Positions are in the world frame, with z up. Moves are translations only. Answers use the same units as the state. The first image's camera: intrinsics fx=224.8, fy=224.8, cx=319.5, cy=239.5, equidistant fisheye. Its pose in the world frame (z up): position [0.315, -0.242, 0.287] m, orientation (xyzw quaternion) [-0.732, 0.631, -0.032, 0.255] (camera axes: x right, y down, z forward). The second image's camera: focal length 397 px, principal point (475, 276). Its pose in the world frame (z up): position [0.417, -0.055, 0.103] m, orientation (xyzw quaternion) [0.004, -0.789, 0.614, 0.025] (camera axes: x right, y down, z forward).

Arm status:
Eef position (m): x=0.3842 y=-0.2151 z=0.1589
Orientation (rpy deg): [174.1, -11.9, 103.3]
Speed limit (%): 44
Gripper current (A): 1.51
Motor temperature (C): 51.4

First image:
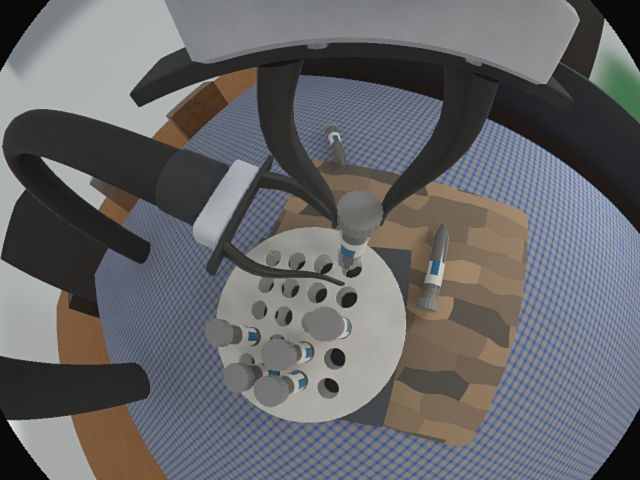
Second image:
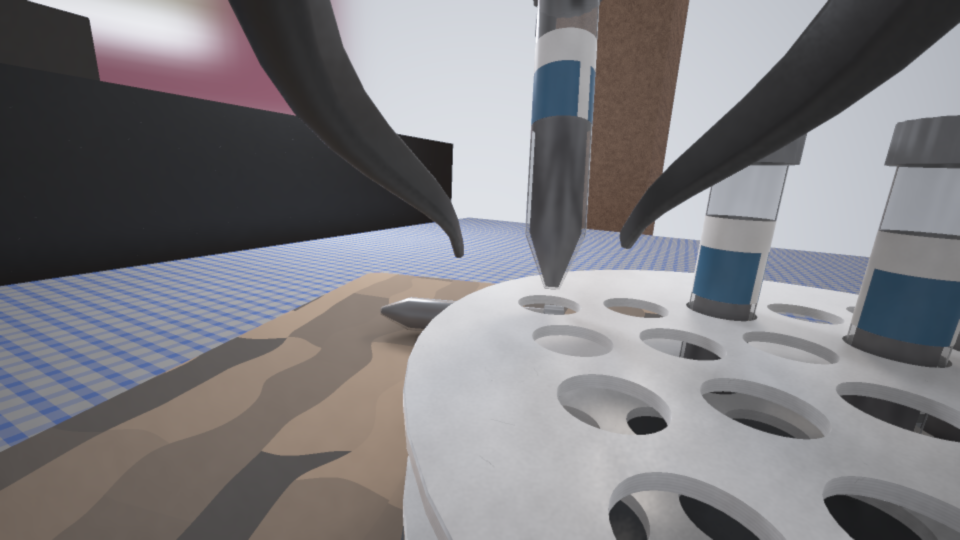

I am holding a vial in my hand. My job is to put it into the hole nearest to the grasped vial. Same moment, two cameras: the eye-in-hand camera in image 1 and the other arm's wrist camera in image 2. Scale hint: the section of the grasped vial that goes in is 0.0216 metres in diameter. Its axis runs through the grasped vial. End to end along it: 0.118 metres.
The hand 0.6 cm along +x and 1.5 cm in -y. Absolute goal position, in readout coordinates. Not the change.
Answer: x=0.3902 y=-0.2301 z=0.1589
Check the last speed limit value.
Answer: 44%
